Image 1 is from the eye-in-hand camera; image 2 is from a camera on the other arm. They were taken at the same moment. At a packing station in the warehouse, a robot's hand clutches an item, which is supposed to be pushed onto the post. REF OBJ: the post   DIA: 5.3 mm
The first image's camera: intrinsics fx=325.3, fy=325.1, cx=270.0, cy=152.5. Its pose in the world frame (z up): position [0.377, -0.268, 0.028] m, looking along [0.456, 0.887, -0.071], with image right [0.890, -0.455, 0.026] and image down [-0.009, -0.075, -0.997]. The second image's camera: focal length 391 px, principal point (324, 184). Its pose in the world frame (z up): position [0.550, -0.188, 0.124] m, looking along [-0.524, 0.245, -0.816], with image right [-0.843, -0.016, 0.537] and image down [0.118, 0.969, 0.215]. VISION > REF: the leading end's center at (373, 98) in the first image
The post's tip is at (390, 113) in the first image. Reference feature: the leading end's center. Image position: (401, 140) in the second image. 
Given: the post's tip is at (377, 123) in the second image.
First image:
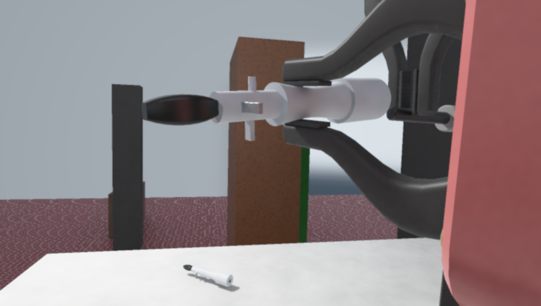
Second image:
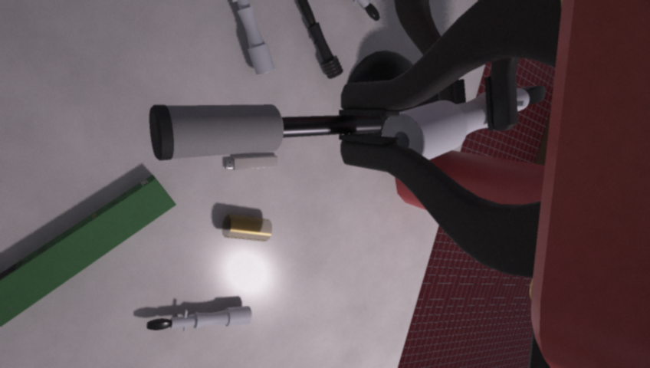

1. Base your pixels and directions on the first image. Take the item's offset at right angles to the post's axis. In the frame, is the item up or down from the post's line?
It's up from the line in the frame.
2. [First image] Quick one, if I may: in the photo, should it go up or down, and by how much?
Down, 5.0 mm
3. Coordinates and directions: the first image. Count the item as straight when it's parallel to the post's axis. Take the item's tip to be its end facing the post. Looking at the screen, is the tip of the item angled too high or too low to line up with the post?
Too high
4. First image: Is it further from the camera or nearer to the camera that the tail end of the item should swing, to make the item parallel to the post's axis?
further
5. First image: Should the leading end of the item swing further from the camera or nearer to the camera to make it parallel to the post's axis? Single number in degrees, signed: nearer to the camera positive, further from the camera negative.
10
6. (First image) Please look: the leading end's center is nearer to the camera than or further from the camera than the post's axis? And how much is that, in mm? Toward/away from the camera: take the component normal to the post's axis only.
further, 5.4 mm
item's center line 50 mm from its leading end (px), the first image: (270, 104)
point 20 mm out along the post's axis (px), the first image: (350, 110)
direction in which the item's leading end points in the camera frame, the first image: [0.80, -0.13, 0.58]
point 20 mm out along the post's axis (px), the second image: (426, 120)
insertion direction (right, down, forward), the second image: [-0.85, 0.11, -0.51]
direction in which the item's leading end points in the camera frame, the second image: [-0.77, 0.30, -0.56]
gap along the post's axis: 4.7 mm
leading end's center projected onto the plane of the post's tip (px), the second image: (389, 141)
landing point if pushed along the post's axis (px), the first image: (381, 99)
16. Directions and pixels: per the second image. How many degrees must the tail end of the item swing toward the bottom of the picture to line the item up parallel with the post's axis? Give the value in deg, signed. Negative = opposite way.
10
